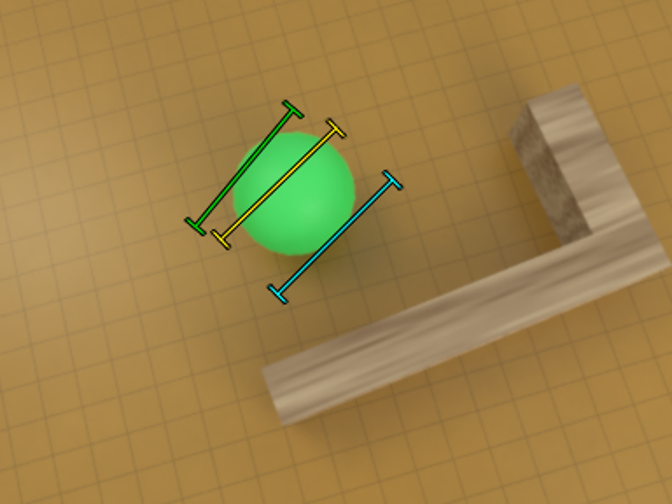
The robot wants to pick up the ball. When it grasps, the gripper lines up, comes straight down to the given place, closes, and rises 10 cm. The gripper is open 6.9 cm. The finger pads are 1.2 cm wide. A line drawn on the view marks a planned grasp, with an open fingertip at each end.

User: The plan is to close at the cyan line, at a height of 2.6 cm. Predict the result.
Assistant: A finger catches its edge, and pushes it aside.
